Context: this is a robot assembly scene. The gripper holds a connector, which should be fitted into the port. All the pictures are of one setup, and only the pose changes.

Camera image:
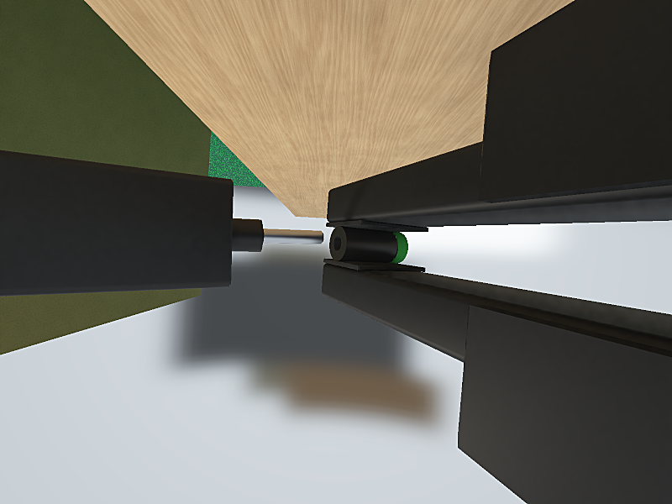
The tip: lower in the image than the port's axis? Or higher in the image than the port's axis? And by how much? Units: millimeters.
1.5 mm higher
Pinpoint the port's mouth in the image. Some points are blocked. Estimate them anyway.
(337, 243)
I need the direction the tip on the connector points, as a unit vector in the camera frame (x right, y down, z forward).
[0.92, 0.01, 0.39]
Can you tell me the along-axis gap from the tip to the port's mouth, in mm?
5.1

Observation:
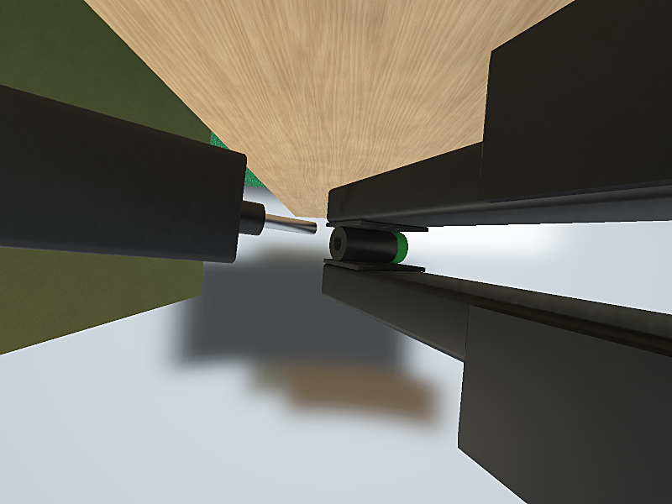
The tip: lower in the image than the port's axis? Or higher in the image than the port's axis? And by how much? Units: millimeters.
3.9 mm higher
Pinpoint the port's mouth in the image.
(337, 243)
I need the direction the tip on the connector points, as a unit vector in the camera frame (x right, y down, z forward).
[0.81, 0.09, 0.57]
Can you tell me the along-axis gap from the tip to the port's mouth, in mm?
5.6

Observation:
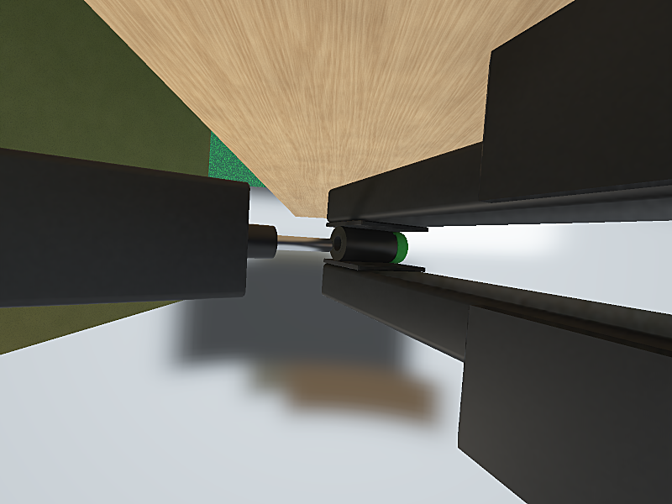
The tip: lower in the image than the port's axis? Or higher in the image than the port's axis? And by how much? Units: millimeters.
0.7 mm lower
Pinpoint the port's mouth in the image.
(337, 243)
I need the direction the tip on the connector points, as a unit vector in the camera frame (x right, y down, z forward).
[0.86, 0.03, 0.51]
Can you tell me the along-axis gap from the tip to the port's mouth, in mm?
2.9

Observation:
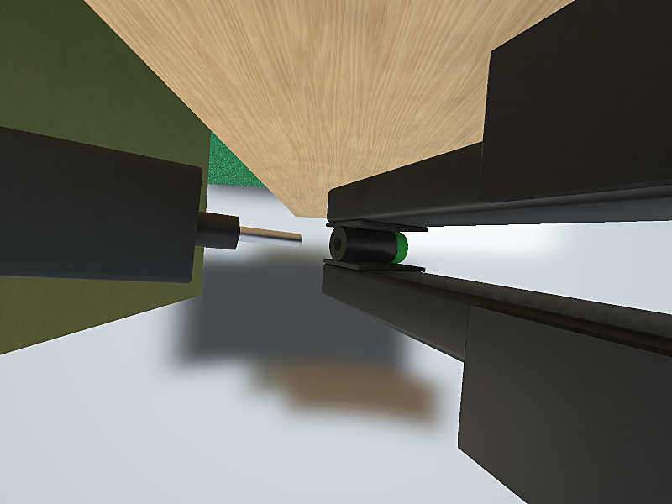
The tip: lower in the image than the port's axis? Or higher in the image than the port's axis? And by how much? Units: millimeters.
0.0 mm
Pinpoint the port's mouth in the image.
(337, 243)
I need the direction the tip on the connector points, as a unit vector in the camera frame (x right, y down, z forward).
[0.88, 0.09, 0.47]
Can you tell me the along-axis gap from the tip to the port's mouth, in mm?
11.6

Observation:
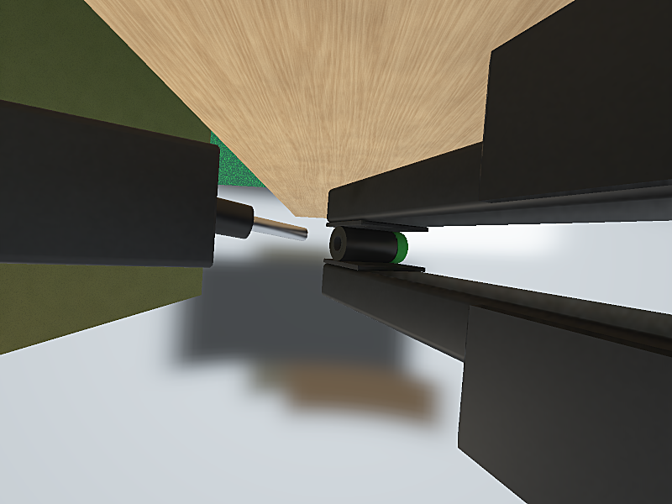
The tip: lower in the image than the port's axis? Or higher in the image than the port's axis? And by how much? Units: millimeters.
1.8 mm higher
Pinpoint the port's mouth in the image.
(337, 243)
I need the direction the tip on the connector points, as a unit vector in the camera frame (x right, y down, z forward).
[0.78, 0.15, 0.60]
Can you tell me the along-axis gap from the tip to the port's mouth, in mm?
9.6

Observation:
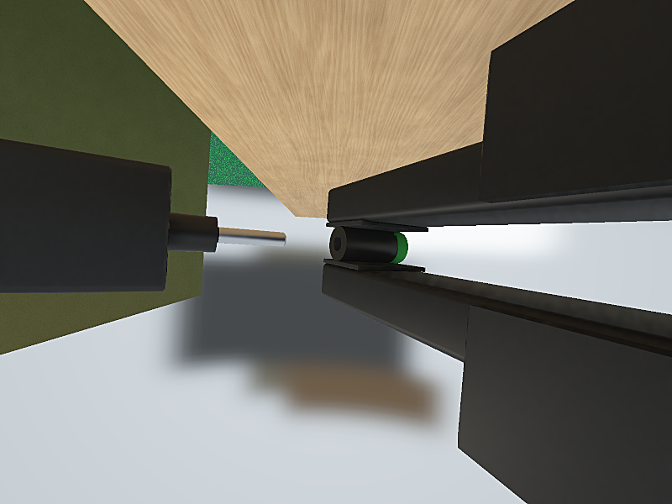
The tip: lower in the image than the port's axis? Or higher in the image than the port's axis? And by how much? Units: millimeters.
0.0 mm
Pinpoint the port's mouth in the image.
(337, 243)
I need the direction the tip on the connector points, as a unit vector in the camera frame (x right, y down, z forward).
[0.87, 0.05, 0.49]
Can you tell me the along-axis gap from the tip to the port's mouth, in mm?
16.8

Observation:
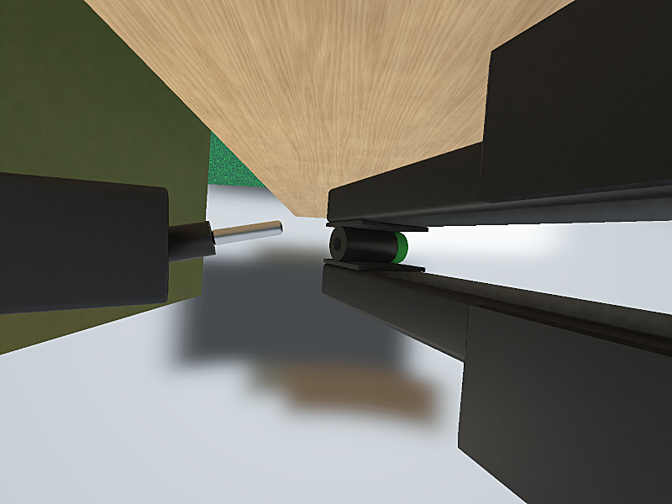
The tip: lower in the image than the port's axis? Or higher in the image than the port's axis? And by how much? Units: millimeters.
3.4 mm higher
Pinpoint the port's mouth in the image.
(337, 243)
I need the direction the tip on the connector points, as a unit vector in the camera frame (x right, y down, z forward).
[0.93, -0.18, 0.31]
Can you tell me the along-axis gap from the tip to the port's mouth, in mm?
17.9

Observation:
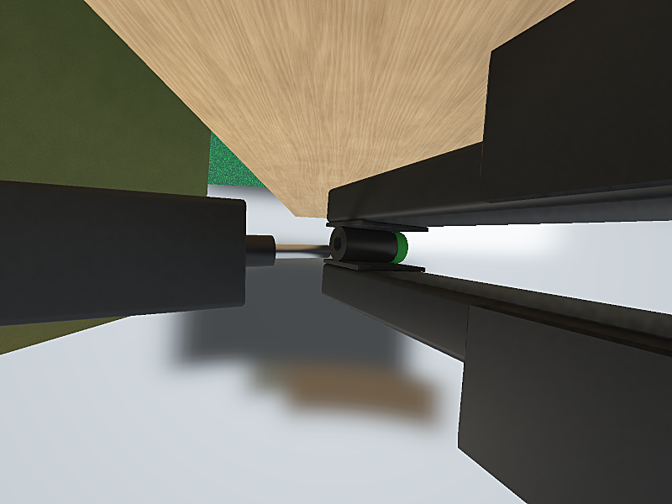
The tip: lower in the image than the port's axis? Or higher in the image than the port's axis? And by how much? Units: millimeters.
2.6 mm lower
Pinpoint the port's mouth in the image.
(337, 243)
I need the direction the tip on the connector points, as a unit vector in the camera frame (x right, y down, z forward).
[0.89, 0.00, 0.46]
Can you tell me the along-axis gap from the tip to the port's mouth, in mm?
1.8
